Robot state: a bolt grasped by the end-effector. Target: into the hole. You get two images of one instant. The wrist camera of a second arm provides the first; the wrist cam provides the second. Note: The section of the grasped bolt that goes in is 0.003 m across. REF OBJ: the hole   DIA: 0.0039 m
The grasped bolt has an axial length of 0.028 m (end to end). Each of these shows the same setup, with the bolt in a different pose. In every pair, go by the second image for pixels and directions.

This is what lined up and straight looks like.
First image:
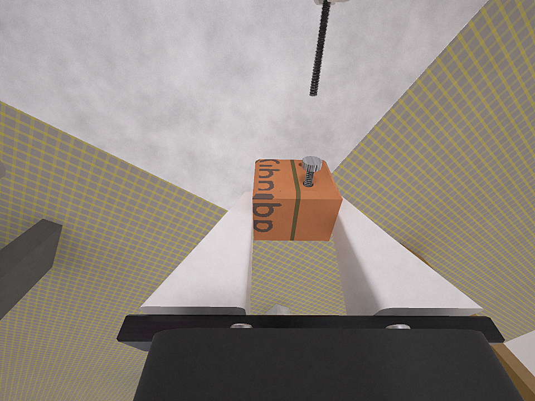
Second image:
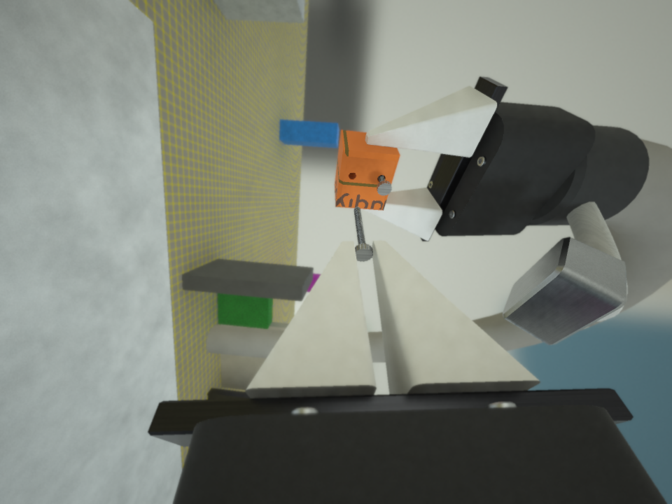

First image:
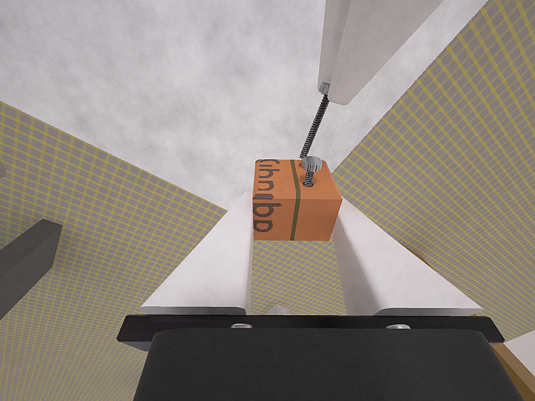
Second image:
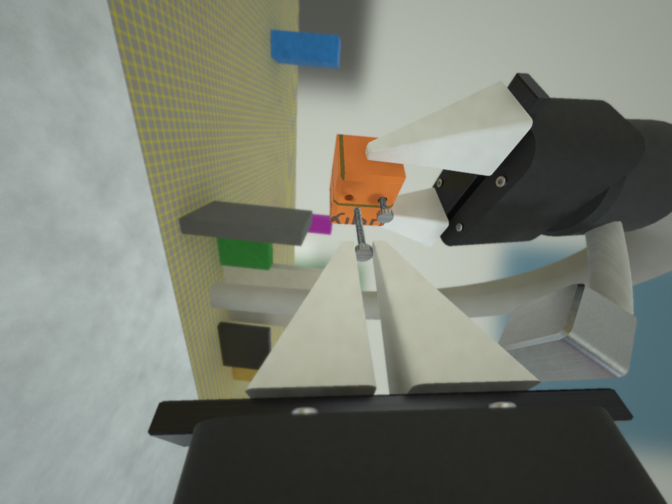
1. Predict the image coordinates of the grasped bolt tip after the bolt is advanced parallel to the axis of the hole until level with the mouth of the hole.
(356, 200)

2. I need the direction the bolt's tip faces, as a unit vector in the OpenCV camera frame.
[-0.03, -0.73, 0.68]

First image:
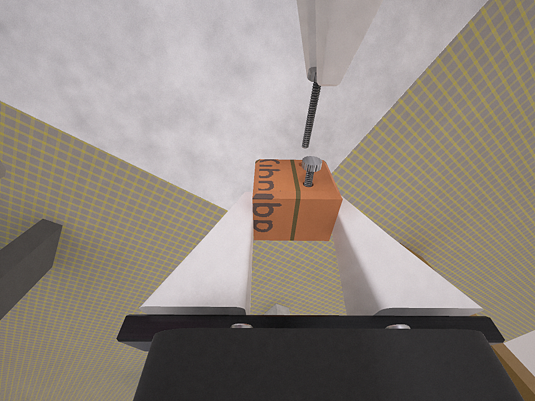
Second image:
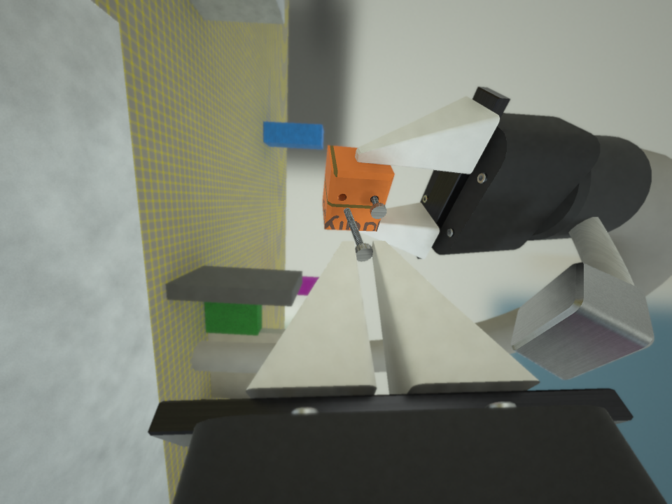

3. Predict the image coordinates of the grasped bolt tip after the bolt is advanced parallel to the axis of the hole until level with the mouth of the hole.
(344, 198)

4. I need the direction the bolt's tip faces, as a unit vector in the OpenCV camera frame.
[-0.20, -0.71, 0.67]

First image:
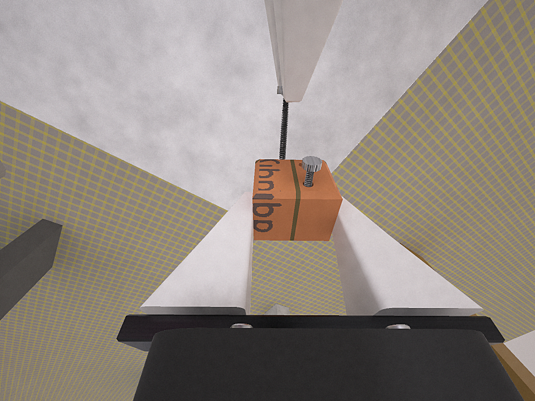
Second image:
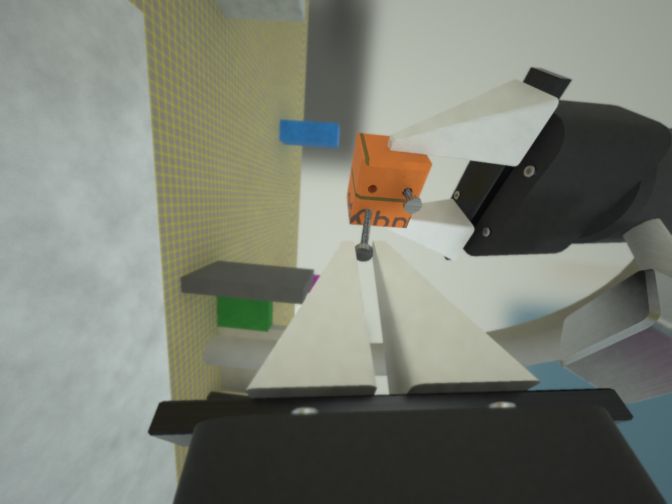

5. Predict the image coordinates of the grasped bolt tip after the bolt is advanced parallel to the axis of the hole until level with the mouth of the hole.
(368, 207)

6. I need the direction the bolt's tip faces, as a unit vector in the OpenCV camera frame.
[0.17, -0.70, 0.69]

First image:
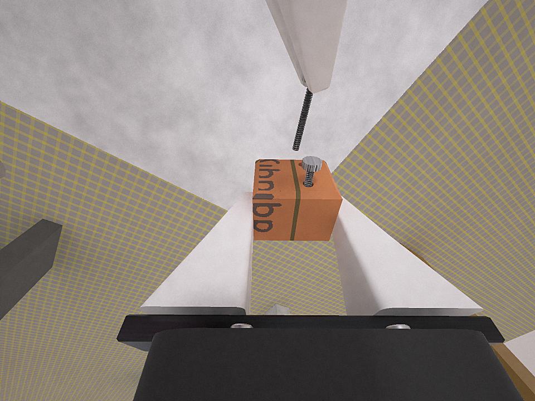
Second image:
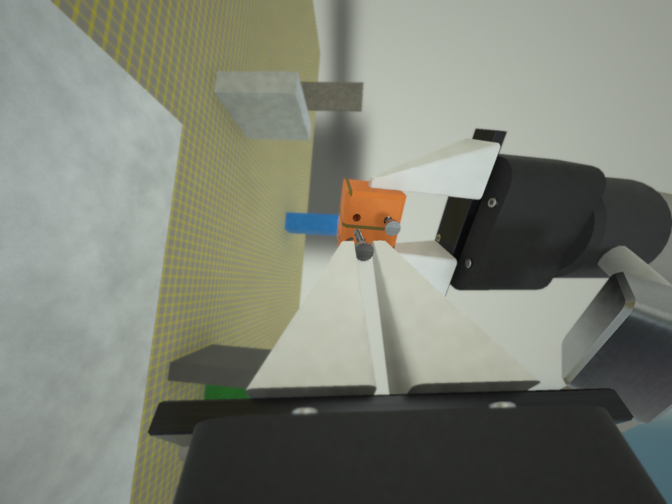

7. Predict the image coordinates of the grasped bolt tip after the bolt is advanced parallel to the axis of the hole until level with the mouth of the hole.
(355, 226)

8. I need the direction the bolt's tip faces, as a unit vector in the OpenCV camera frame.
[-0.01, -0.36, 0.93]

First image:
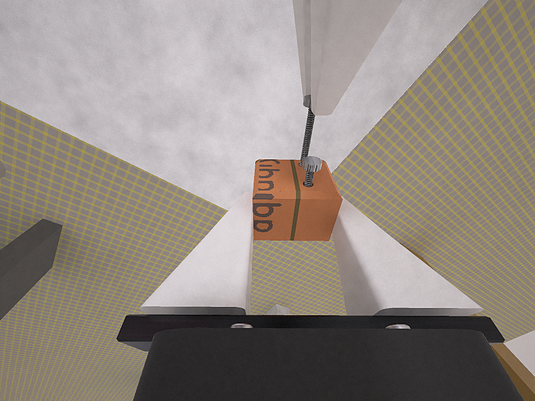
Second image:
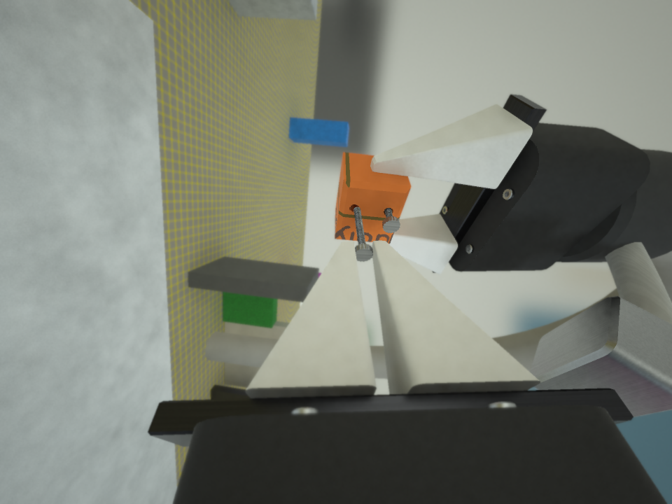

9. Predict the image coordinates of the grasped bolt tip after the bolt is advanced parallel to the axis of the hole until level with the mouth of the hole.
(357, 209)

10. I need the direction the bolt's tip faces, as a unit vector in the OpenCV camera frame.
[-0.03, -0.73, 0.68]
